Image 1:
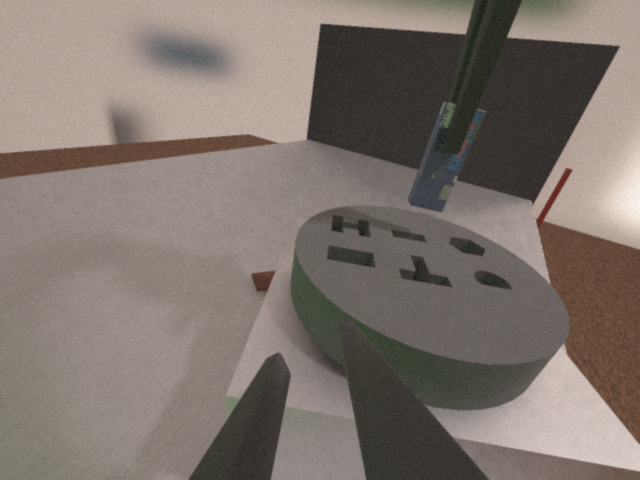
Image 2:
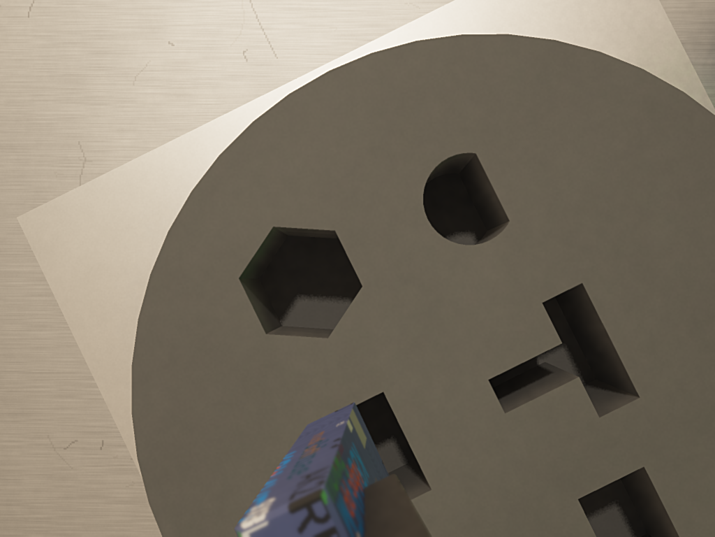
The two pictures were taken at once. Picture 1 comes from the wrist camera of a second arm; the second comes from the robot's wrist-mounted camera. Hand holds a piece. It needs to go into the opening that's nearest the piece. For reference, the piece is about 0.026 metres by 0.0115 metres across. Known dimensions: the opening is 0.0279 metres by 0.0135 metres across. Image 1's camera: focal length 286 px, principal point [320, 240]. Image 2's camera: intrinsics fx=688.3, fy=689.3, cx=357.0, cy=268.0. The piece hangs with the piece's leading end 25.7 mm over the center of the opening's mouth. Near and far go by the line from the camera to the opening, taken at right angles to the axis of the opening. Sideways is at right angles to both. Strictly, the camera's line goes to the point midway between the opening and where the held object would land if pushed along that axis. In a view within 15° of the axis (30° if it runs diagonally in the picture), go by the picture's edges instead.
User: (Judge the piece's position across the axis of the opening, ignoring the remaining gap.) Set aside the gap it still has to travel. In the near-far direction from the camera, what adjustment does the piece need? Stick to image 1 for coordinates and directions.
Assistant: Move it nearer the camera.
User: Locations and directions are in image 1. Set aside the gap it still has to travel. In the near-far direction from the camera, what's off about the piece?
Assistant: It's too far from the camera.
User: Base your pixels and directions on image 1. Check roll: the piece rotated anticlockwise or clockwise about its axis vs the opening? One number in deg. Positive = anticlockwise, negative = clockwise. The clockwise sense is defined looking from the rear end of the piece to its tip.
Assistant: -1
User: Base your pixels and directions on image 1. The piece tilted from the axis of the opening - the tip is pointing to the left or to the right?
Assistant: left
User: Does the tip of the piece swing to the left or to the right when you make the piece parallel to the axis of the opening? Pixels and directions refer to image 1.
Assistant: right
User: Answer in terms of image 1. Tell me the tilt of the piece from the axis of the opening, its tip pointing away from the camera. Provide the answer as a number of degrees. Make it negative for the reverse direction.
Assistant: -1
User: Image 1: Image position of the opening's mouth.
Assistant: [408, 235]
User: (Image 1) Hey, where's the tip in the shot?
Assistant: [424, 206]
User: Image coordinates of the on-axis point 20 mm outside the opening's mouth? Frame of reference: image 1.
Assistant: [416, 213]
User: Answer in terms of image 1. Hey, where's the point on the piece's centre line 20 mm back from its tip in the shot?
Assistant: [433, 182]
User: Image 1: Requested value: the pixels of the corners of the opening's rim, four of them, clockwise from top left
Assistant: [391, 229], [423, 235], [427, 242], [393, 236]
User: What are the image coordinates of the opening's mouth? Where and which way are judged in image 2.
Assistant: [383, 452]
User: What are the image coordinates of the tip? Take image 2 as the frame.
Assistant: [356, 466]
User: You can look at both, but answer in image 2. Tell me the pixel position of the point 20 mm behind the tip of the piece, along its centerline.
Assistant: [351, 490]
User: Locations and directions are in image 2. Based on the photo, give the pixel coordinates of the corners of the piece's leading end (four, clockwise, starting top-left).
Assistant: [312, 425], [353, 405], [401, 508], [359, 528]
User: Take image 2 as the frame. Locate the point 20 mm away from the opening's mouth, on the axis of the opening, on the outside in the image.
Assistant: [386, 473]
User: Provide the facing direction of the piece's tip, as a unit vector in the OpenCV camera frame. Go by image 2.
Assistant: [0.04, 0.06, 1.00]
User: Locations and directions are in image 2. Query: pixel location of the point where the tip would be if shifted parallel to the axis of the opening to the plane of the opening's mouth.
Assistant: [358, 440]
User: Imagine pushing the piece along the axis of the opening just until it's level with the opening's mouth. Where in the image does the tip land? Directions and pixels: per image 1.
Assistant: [414, 234]
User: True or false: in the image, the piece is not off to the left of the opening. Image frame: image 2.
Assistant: False
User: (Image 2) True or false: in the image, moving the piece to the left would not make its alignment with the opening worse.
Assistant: False
